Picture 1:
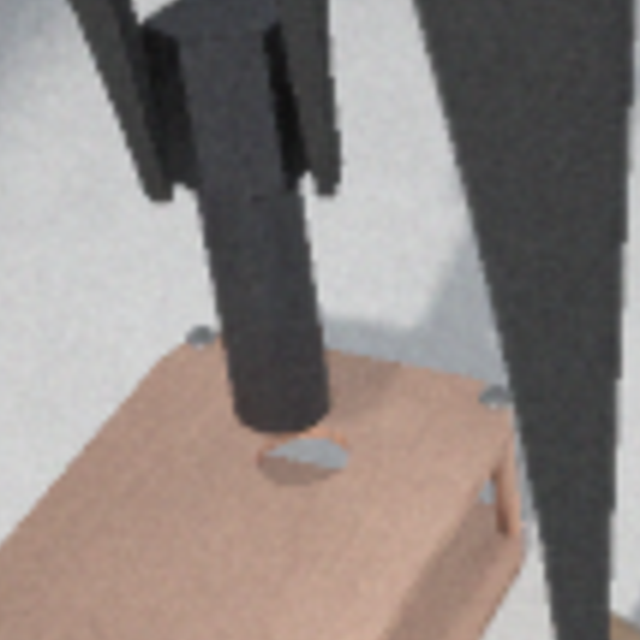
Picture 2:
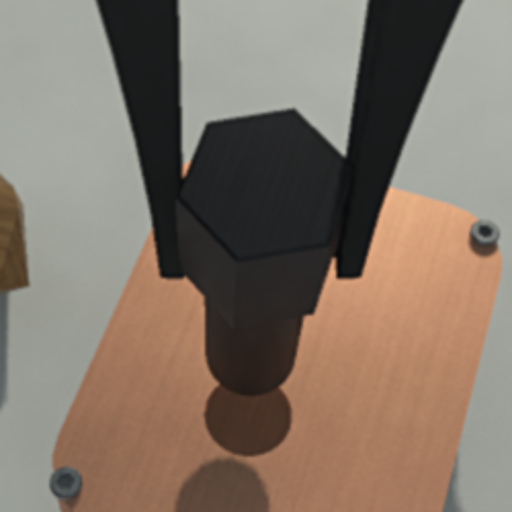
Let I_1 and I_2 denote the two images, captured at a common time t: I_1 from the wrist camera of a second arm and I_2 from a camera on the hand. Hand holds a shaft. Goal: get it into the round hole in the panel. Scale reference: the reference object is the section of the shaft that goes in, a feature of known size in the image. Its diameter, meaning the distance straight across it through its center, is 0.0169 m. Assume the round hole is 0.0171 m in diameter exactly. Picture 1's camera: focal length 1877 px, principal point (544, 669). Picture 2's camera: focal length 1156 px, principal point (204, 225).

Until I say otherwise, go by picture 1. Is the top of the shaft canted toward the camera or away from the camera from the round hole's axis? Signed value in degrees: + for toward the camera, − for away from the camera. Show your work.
If it were straight, the shaft would be seen about 52° from end-on
It's seen about 59° from end-on
Its top leans 59 - 52 = 7° away from the camera, so its tip points toward the camera
Answer: -7

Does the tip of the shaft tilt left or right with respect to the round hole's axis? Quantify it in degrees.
Left, 2°

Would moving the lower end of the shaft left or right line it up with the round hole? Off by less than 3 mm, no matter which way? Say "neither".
neither

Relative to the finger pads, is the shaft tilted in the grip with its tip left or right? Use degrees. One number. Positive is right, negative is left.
0

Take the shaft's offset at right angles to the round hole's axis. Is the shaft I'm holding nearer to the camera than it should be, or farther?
It's nearer than it should be.

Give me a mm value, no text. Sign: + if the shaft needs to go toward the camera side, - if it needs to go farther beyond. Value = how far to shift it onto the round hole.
-5.8
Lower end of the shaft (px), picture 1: (285, 417)
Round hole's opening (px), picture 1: (302, 455)
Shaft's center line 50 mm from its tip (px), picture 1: (240, 143)
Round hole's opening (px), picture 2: (248, 414)
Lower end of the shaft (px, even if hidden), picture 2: (250, 355)
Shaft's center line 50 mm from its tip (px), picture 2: (260, 245)
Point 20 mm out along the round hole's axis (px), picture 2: (251, 369)
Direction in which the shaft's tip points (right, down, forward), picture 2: [0.00, 0.43, 0.90]
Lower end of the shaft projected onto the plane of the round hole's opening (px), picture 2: (247, 386)
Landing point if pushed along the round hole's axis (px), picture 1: (297, 476)
